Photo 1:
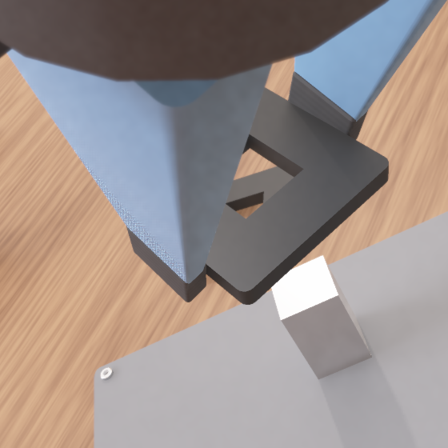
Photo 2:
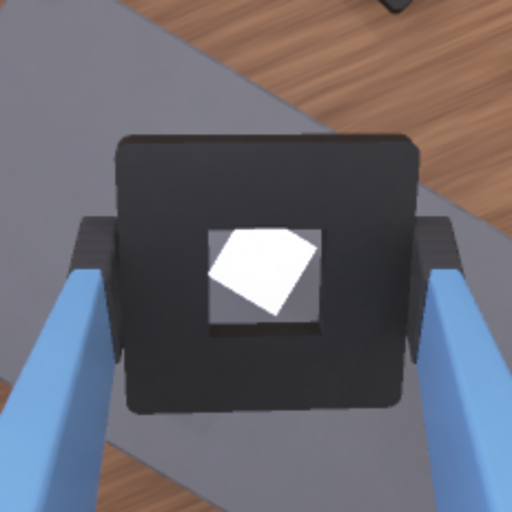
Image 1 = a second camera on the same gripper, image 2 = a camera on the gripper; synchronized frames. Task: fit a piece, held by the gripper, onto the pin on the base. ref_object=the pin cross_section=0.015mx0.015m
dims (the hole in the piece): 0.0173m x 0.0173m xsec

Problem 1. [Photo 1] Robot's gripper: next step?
Tilt the piece's tail end 12 degrees to the left and 17 degrees away from the viewer, pivoting on its leading end. Turn it 31 degrees clockwise, as seen from its tail end. Then guide it straight on.

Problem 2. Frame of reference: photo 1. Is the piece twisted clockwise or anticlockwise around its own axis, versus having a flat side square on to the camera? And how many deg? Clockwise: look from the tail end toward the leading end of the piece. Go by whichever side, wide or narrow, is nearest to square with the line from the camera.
36 degrees anticlockwise

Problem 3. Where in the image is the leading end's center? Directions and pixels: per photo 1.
x=249, y=189

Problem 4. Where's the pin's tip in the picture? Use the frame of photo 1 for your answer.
x=302, y=287

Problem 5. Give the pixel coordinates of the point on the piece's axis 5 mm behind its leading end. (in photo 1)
x=246, y=174

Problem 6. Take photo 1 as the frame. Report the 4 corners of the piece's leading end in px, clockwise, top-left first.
x=115, y=199, x=250, y=93, x=392, y=177, x=248, y=309

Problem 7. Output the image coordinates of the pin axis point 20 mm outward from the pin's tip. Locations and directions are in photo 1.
x=270, y=231

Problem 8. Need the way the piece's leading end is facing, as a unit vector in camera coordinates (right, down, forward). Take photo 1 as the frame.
[0.19, 0.61, 0.77]

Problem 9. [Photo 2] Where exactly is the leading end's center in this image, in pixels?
x=264, y=271

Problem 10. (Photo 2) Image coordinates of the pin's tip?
x=262, y=261

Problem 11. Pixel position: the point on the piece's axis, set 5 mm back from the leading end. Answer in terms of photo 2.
x=267, y=284

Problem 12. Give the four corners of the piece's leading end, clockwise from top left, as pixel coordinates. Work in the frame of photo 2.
x=116, y=134, x=413, y=133, x=394, y=391, x=128, y=398

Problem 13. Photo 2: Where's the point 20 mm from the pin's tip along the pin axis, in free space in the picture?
x=261, y=263

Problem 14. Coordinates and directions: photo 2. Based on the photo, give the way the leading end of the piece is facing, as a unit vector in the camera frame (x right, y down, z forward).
[-0.08, -0.38, 0.92]

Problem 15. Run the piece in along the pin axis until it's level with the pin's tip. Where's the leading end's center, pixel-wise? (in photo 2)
x=264, y=266

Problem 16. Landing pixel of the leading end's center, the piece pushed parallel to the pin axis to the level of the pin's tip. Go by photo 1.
x=306, y=287
